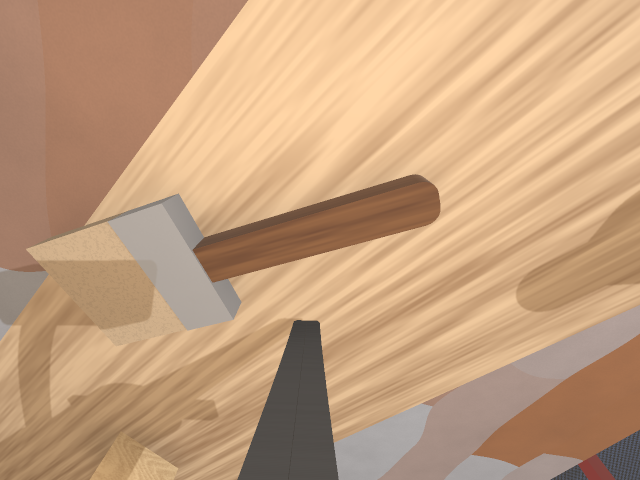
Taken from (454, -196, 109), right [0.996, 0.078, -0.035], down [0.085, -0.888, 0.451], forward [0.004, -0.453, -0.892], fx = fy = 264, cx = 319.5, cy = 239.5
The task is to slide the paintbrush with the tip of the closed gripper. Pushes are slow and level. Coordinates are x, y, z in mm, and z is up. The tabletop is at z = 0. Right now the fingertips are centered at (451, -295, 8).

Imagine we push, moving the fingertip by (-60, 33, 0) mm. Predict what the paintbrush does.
It slides along with almost no turn.
